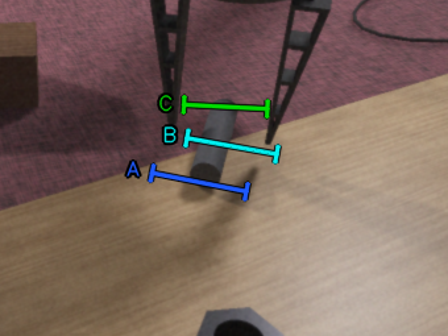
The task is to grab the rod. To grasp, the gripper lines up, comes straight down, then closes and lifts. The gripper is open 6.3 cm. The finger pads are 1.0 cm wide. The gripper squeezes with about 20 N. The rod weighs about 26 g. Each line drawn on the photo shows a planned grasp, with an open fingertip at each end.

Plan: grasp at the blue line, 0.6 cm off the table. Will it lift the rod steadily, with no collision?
Yes.
